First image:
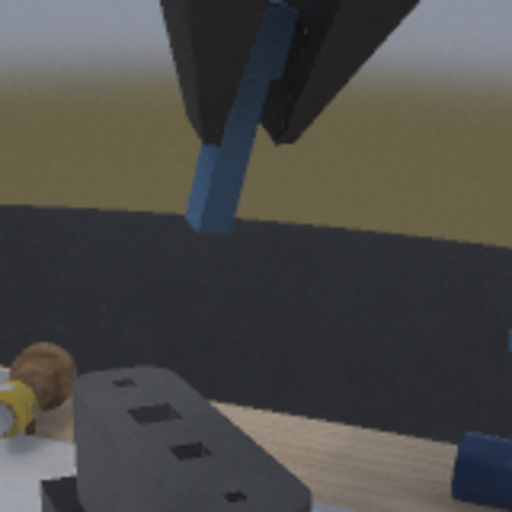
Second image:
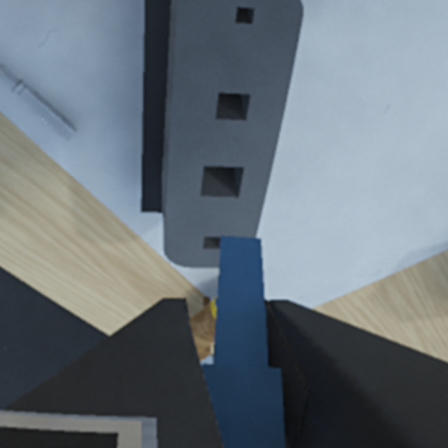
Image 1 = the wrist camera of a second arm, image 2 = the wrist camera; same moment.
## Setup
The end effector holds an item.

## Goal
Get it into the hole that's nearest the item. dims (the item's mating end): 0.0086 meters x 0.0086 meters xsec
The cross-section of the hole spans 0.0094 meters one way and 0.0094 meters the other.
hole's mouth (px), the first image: [190, 451]
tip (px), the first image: [207, 225]
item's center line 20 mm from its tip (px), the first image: [226, 147]
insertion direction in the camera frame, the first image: [-0.01, 0.91, 0.42]
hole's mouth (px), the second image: [232, 106]
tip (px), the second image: [239, 253]
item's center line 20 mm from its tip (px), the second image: [239, 313]
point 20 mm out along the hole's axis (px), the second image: [240, 147]
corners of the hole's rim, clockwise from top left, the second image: [218, 92], [250, 94], [246, 120], [215, 119]
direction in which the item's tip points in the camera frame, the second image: [0.14, -0.54, 0.83]
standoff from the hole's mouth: 57.6 mm
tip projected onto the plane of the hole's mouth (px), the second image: [217, 106]
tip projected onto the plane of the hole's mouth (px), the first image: [207, 448]

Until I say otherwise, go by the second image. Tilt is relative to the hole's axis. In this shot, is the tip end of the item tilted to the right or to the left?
It's tilted to the right.

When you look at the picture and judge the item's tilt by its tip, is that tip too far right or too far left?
The tip is too far right.

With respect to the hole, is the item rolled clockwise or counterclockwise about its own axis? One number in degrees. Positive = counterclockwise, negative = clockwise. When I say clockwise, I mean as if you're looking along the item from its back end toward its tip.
+3.1

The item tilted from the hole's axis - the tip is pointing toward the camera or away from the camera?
away

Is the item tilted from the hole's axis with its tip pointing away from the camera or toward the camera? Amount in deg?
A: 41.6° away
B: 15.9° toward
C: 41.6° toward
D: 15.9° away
D

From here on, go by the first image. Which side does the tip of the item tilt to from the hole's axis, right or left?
left
